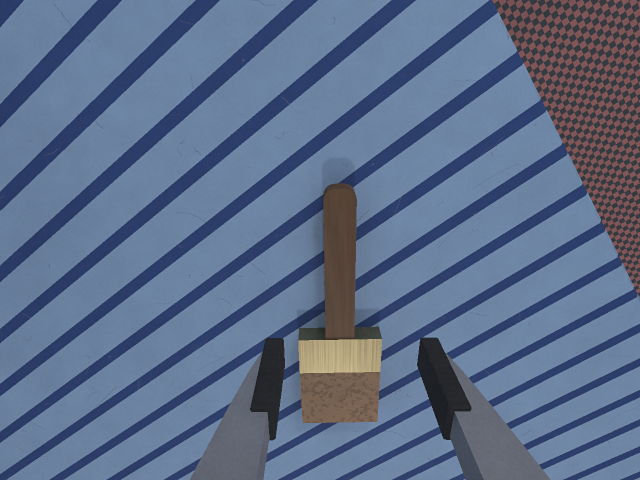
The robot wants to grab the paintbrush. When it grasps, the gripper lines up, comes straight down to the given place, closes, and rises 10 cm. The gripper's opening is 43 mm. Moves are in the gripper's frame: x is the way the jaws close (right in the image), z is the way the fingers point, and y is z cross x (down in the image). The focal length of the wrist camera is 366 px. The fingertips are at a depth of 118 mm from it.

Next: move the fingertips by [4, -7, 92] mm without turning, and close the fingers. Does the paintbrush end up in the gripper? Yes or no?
No

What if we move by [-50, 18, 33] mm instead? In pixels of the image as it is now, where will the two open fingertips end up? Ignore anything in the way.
[174, 335] and [275, 335]

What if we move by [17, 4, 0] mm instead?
[338, 361] and [470, 360]

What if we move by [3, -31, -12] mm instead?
[285, 285] and [451, 285]

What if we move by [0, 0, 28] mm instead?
[290, 305] and [400, 305]

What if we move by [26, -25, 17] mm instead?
[361, 260] and [488, 259]

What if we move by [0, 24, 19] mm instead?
[291, 370] and [400, 370]

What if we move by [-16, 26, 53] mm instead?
[262, 323] and [351, 323]

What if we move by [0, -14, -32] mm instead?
[269, 394] and [459, 393]
